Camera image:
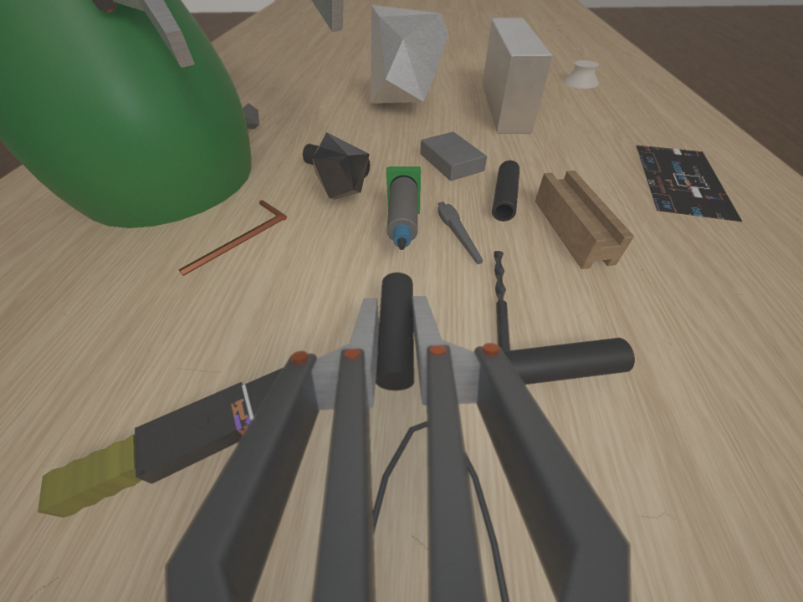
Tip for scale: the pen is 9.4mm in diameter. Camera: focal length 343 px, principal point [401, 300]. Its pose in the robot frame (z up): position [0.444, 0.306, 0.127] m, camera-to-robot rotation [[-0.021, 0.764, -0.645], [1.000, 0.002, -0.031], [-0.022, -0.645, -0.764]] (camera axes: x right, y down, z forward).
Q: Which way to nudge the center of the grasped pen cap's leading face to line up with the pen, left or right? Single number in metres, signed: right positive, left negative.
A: 0.0014
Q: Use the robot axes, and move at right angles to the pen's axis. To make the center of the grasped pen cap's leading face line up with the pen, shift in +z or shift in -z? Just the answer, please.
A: +z
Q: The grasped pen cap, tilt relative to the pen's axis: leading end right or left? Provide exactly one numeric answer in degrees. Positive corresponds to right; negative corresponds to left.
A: -1
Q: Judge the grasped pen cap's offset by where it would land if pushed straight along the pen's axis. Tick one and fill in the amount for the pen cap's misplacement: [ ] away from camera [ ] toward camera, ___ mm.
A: Away from camera, 1.9 mm
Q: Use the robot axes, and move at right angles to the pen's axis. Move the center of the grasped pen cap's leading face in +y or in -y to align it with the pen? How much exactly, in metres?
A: 0.0015 m +y
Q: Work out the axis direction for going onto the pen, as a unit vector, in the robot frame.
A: [-1.00, 0.00, 0.00]
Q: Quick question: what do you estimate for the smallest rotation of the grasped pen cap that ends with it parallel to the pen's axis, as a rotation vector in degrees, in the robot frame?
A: [0, 0, -1]
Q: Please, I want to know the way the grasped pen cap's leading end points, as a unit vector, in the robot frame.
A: [-1.00, -0.01, -0.01]
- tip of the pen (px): [401, 247]
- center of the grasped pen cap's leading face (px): [397, 282]
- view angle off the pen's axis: 41°
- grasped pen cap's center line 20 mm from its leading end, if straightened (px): [395, 318]
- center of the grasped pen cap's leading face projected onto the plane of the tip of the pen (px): [398, 250]
